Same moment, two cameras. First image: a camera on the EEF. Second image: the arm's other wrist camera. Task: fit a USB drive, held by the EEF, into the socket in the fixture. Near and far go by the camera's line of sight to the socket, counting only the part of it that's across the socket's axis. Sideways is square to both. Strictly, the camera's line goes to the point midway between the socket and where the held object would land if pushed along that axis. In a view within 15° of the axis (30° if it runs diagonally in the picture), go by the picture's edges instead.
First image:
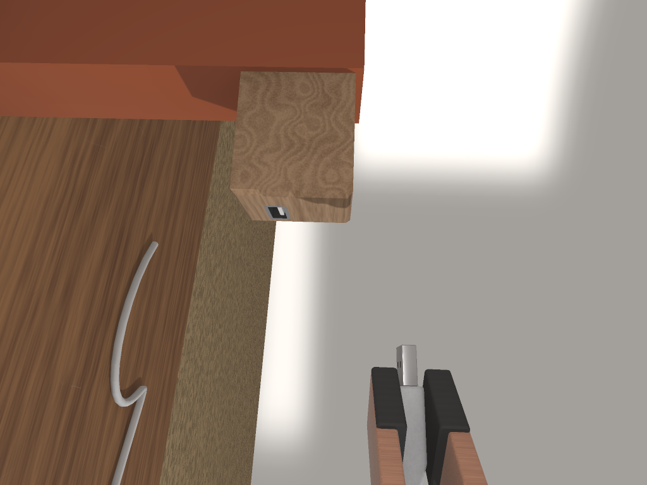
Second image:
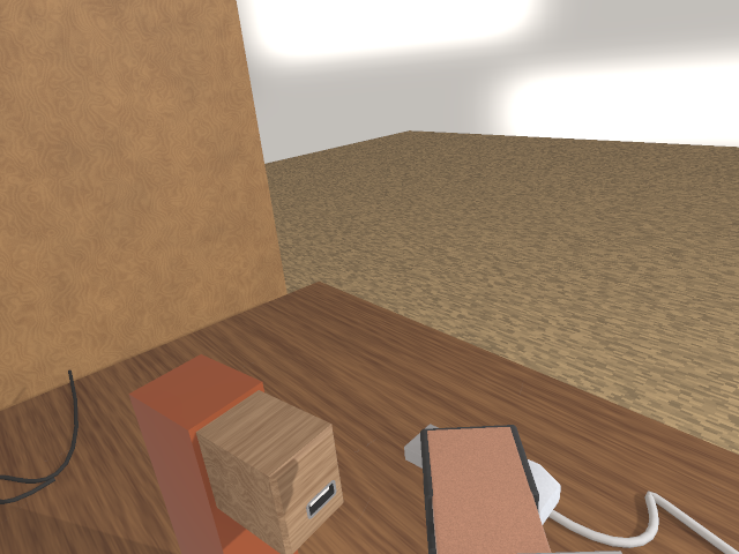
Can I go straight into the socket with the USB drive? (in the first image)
No. Tilt the USB drive's rear end 4° further from the camera, pivoting on its tip. Move the USB drive 42.9 mm to the left and 3.0 mm nearer to the camera. Then slide it straight in.
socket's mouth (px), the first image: (277, 212)
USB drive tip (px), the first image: (405, 346)
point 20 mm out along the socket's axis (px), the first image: (274, 271)
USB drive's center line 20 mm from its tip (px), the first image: (407, 413)
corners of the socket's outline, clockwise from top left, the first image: (267, 206), (283, 207), (287, 218), (273, 218)
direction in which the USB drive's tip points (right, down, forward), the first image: [0.02, -0.95, 0.30]
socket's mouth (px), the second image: (321, 499)
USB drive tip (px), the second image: (417, 441)
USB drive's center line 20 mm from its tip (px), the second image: (480, 471)
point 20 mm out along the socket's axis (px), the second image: (365, 524)
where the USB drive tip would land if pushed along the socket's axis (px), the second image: (310, 394)
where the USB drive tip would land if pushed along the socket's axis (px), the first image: (405, 219)
